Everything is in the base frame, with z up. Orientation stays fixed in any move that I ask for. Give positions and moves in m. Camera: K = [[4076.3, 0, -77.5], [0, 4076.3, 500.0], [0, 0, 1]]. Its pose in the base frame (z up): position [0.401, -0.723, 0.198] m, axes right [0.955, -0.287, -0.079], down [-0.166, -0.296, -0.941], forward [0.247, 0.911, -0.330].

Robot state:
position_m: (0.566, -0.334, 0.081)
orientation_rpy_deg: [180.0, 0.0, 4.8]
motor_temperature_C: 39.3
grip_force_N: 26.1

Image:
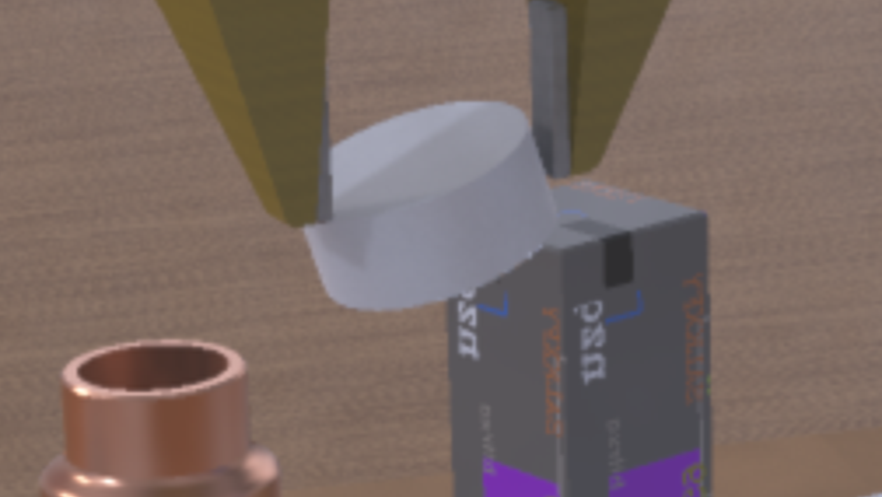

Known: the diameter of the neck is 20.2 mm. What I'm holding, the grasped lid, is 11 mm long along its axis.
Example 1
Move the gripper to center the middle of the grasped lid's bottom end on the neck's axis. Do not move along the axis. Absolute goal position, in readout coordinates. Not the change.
(0.535, -0.328, 0.081)
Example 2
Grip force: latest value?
26.1 N
